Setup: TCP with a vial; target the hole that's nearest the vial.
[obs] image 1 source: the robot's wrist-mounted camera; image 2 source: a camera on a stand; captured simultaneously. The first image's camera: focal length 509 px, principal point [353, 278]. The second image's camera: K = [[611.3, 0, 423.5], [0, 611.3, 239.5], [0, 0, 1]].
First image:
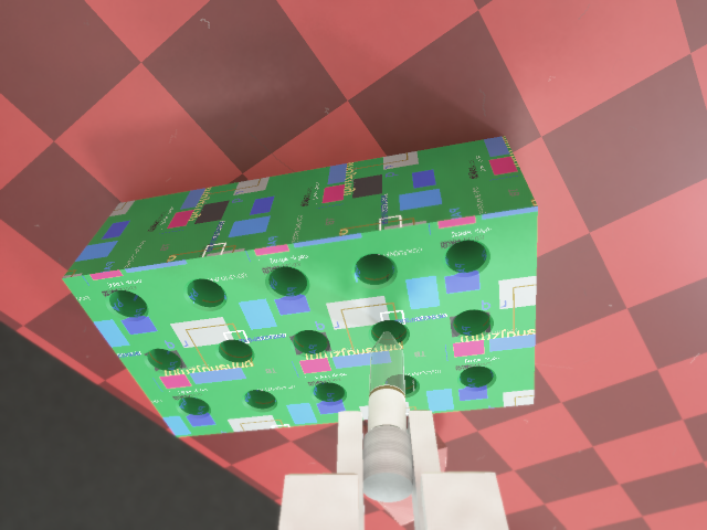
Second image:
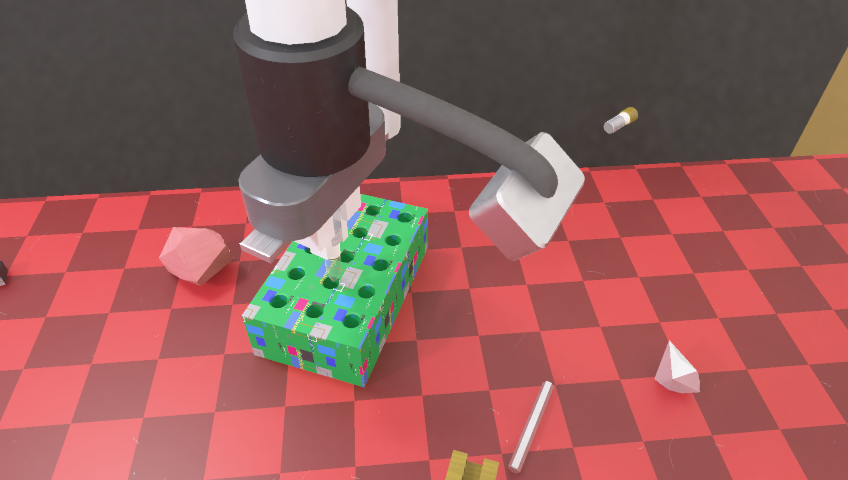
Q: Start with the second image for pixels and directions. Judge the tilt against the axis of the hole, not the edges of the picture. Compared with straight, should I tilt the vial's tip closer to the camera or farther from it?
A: Closer to the camera.

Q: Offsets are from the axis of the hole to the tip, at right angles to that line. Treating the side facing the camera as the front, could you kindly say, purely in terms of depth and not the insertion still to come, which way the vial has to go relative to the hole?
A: Toward the back

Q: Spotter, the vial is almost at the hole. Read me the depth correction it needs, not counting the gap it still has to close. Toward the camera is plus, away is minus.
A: -1 mm

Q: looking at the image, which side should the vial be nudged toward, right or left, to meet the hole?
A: left

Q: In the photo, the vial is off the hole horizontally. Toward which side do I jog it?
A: The left side

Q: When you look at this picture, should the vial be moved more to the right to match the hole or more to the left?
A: left

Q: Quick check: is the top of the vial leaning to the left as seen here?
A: No.

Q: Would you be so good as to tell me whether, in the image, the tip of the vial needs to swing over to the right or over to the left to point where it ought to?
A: It needs to swing 3° over to the right.

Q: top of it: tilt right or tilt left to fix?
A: left
